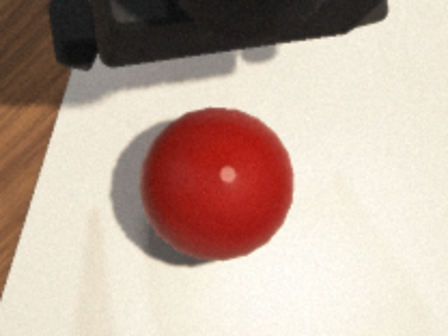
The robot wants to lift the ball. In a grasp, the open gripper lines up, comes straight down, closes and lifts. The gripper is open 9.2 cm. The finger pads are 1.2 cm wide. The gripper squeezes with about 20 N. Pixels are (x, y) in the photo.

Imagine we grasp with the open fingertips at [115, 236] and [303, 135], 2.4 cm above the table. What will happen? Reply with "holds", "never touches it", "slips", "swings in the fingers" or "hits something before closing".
holds
